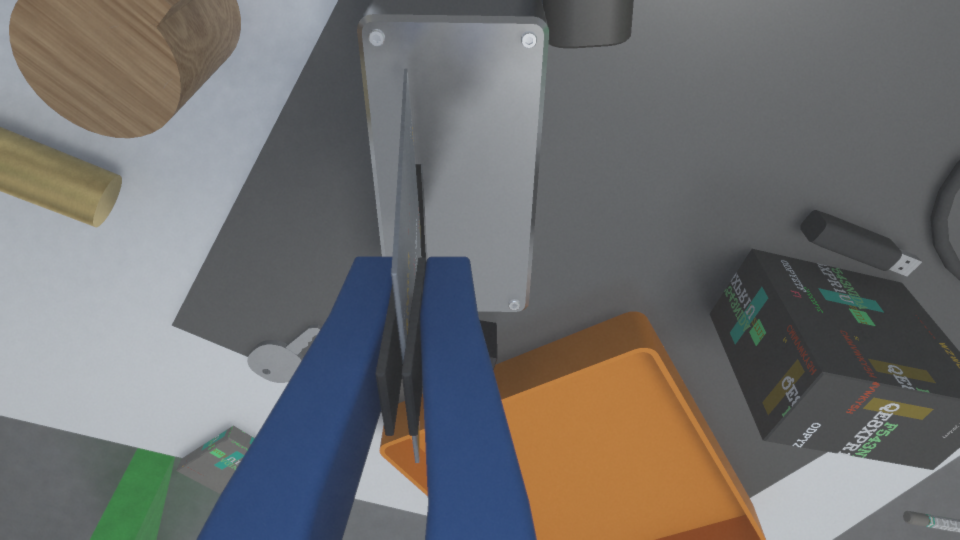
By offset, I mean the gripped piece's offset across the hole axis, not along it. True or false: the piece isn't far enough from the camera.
True
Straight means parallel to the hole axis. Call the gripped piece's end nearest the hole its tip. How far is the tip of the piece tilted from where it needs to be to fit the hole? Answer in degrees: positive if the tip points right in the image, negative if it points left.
-5°
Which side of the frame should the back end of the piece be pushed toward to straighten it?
Left
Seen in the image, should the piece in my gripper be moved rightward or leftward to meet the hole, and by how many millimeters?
Rightward, 7 mm
